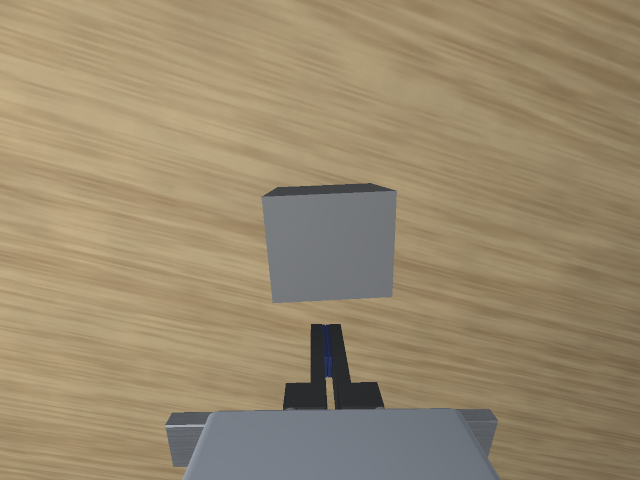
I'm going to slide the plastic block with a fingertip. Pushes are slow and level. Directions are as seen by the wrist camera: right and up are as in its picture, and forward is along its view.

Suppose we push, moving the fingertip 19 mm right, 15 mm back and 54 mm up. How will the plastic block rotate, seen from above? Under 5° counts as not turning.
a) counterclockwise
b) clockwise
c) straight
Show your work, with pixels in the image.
The push goes from [325, 332] to [357, 252].
In the image, it goes mostly up.
The center of mass is at [327, 235]. Projected to the push's height, it's at [330, 246].
The push's line passes right of the center of mass.
Pushing up, right of the center of mass, turns it counterclockwise.
Answer: a

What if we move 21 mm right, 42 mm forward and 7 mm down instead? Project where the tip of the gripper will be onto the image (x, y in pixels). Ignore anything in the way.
[350, 322]

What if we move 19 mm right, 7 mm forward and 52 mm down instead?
[353, 404]
